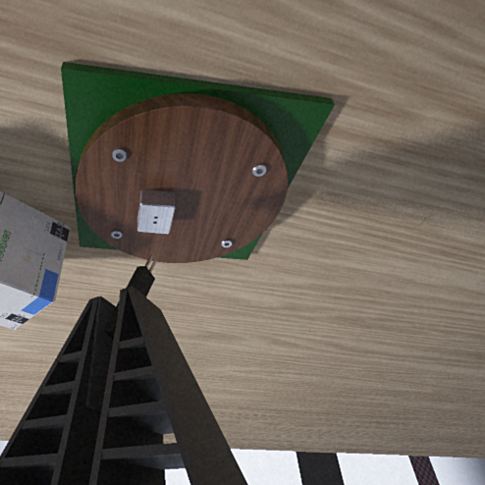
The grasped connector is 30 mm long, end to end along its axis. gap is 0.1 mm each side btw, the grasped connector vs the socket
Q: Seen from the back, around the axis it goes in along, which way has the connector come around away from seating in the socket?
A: Counterclockwise
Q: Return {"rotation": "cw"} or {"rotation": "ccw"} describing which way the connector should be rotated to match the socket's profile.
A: {"rotation": "cw"}
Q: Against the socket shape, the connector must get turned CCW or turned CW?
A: CW
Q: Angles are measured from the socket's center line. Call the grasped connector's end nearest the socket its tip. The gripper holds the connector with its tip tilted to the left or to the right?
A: The tip is tilted to the right.
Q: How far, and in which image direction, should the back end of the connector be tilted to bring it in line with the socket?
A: 21° to the right
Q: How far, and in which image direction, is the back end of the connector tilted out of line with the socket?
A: 21° to the left
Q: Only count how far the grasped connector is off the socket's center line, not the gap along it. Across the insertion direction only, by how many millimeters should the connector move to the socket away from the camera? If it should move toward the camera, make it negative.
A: -2.1 mm
